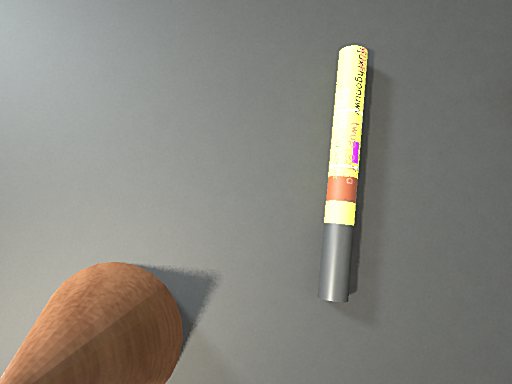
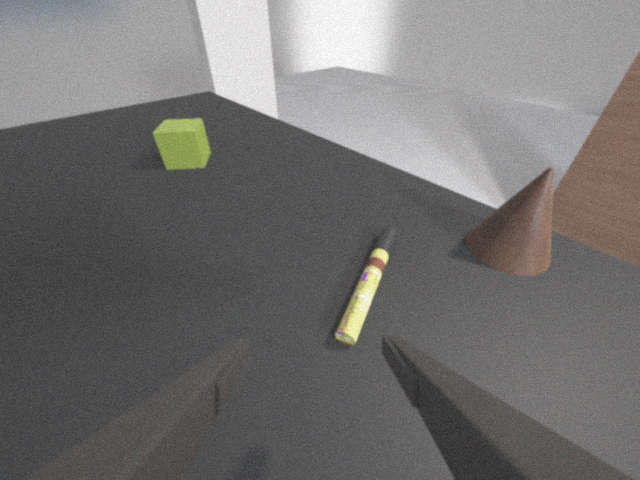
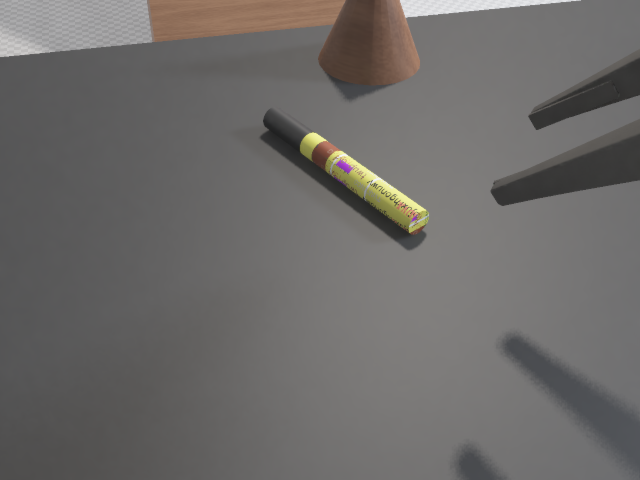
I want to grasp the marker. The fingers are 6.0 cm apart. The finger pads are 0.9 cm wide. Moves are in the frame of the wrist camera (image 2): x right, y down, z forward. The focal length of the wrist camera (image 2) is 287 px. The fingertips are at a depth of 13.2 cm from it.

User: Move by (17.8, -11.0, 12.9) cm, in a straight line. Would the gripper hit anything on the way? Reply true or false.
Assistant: true
